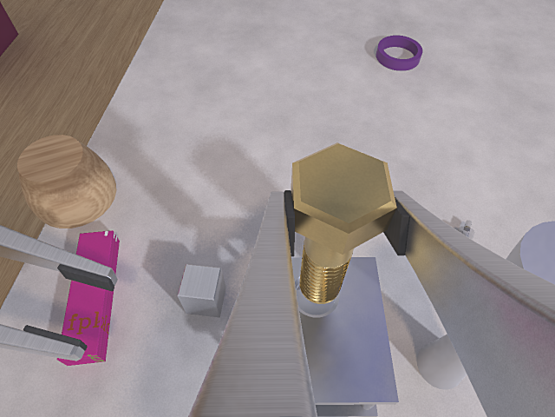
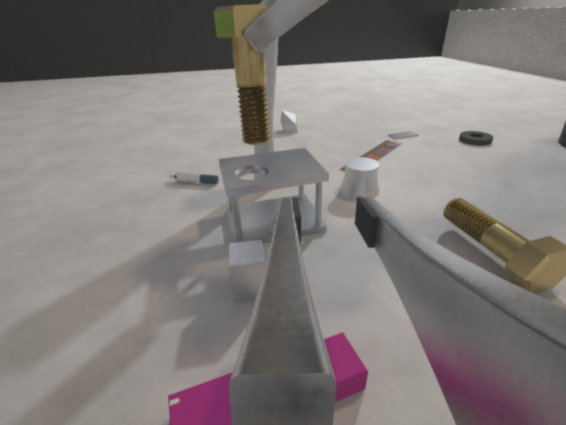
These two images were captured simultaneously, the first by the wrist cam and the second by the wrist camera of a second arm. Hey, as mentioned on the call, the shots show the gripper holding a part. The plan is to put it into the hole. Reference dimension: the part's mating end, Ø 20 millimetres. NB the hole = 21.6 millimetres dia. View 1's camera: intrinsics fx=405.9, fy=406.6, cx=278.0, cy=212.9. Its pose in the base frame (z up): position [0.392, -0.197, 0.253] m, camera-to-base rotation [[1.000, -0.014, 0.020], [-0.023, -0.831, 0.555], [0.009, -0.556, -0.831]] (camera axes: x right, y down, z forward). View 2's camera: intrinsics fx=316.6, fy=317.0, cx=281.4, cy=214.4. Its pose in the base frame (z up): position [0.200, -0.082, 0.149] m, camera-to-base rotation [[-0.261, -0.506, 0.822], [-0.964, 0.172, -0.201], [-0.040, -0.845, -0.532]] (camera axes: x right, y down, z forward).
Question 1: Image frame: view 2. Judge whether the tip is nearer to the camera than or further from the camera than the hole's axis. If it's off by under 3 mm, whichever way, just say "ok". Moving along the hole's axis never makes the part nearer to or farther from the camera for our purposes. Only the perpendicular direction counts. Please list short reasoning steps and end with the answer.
View 2: tip at [256, 140], hole at [251, 172]
View 1: tip at [319, 285], hole at [315, 294]
Let g be the gap along the axis, d the offset away from view 2's camera, and s the offset to the right in view 2
s ≈ 5.3 mm
In view 2 it looks 21.6 mm out along the axis: 0.91 g + 0.41 d - 0.01 s = 21.6
In view 1 it looks 1.1 mm across the axis (right is positive): 0.99 d + 0.11 s = 1.1
Solving: g = 23.6 mm, d = 0.5 mm
Answer: ok
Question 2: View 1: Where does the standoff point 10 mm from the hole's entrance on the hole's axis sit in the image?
[317, 286]
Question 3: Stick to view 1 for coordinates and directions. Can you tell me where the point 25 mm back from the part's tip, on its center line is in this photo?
[325, 260]
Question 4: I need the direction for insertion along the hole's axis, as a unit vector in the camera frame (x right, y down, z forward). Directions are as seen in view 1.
[-0.01, 0.56, 0.83]
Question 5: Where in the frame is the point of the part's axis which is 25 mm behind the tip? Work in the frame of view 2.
[253, 104]
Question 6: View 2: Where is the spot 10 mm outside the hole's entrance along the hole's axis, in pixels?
[250, 159]
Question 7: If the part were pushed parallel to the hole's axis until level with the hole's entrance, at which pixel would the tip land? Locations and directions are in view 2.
[258, 171]
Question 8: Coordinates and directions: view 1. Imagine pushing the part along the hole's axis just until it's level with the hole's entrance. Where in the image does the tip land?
[315, 303]
